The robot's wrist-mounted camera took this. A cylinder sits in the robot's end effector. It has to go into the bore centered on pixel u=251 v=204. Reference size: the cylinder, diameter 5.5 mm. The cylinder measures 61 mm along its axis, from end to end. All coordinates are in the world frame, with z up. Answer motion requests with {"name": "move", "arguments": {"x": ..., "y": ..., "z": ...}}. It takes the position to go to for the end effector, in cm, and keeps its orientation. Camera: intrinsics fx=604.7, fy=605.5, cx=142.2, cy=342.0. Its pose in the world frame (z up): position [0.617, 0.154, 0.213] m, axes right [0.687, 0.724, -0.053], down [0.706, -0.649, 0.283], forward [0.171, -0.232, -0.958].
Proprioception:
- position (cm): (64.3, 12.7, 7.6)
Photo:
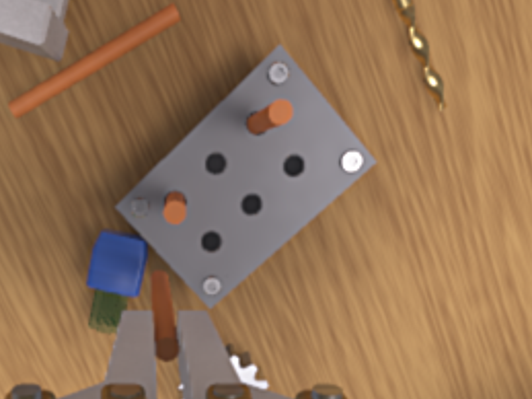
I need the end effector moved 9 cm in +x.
{"name": "move", "arguments": {"x": 73.3, "y": 12.7, "z": 7.6}}
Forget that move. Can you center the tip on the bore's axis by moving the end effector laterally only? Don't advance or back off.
{"name": "move", "arguments": {"x": 64.6, "y": 16.2, "z": 7.6}}
